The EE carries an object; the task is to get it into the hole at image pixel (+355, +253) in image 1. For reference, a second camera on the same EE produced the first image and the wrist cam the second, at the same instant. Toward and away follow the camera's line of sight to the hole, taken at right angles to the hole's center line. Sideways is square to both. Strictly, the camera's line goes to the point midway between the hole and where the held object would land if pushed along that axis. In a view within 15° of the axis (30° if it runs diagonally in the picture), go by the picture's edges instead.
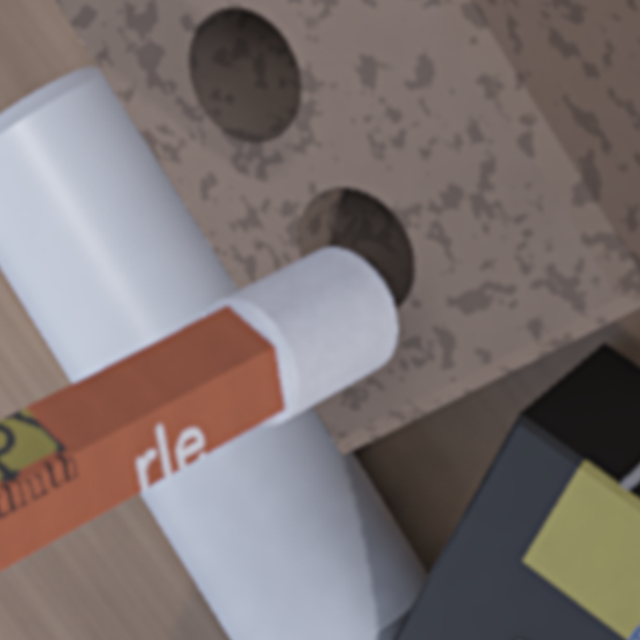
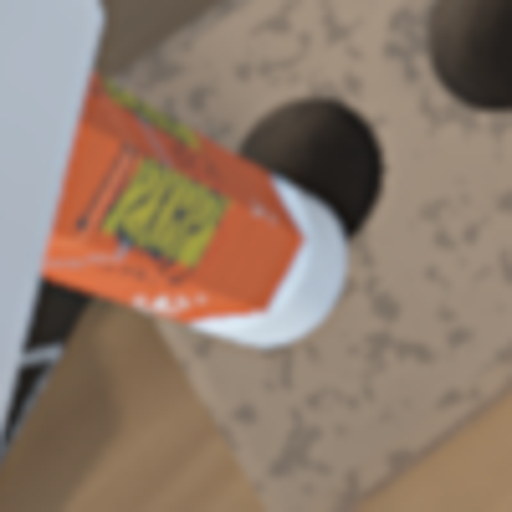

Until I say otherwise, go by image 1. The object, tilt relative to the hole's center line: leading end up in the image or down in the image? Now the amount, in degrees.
5° down
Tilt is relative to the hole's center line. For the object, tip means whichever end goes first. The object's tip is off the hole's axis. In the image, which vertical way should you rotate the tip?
Up
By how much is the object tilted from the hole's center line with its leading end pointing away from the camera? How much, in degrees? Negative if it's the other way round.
-7
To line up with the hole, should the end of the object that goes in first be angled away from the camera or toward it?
away
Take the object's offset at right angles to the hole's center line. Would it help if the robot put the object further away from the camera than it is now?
Yes
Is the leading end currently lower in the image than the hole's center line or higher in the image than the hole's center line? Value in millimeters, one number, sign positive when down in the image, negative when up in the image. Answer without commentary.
+3.3
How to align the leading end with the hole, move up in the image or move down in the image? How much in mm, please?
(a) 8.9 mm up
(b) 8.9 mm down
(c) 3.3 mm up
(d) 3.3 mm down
c
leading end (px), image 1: [355, 305]
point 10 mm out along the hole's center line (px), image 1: [282, 300]
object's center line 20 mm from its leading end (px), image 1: [160, 409]
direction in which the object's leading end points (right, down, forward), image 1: [0.75, -0.41, 0.53]
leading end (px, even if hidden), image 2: [277, 269]
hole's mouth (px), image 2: [308, 175]
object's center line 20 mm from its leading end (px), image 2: [197, 233]
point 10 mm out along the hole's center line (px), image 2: [274, 177]
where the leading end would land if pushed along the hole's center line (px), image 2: [308, 263]
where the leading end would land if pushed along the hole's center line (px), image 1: [420, 260]
